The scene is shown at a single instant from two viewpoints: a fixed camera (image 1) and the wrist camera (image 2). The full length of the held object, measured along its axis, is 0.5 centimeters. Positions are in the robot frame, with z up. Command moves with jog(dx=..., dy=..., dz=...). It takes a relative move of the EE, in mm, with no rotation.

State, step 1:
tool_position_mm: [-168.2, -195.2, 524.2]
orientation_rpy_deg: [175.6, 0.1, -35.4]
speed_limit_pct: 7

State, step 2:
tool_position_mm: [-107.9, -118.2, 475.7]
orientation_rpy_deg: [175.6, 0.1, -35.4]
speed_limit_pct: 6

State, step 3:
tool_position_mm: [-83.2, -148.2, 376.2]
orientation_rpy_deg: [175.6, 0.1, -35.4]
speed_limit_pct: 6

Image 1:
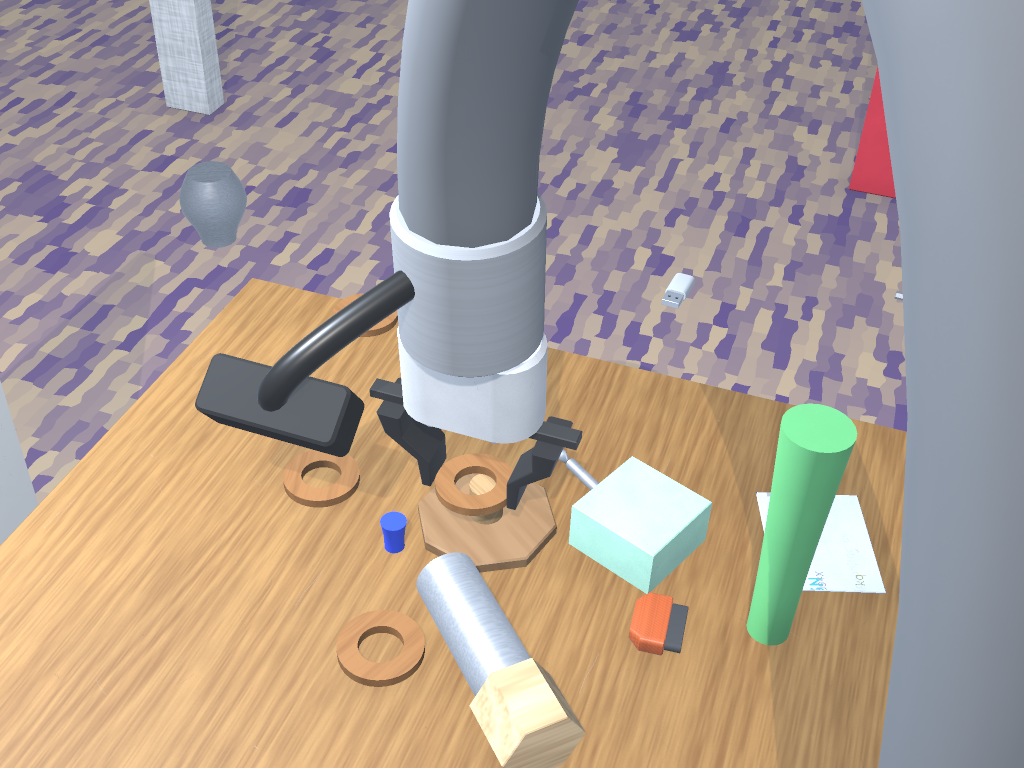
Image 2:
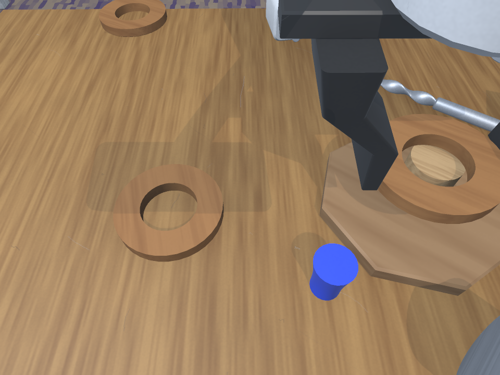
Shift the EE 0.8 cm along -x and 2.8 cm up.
jog(dx=-8.0, dy=0.0, dz=28.0)
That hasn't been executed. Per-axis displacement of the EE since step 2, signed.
[24.7, -30.0, -99.5]
